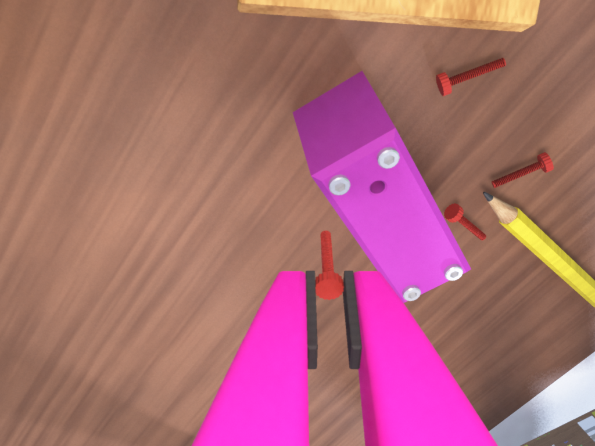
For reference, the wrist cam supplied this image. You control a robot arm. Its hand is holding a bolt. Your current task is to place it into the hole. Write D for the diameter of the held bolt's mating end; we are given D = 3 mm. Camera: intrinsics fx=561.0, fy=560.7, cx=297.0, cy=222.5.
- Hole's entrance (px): (378, 188)
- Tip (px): (325, 234)
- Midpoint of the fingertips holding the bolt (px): (328, 280)
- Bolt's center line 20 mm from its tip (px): (328, 285)
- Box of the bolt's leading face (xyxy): [320, 230, 331, 238]
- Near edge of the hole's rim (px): (376, 182)
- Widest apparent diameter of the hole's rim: 16 px
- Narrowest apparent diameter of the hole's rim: 12 px
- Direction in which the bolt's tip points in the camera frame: [0.00, -0.61, 0.79]
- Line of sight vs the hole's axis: 38 deg
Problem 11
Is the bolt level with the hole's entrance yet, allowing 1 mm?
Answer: No
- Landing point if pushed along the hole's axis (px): (320, 215)
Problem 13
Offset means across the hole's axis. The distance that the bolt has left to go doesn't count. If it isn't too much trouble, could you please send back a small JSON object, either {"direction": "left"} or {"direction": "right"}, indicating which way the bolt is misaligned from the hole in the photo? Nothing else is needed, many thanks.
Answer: {"direction": "left"}
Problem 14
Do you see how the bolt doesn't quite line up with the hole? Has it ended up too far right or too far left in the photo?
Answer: It's ended up too far left.
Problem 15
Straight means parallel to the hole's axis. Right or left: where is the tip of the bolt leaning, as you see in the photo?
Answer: right
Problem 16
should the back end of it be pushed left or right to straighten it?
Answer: right
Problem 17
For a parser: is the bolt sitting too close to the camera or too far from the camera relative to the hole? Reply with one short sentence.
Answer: It is too far from the camera.
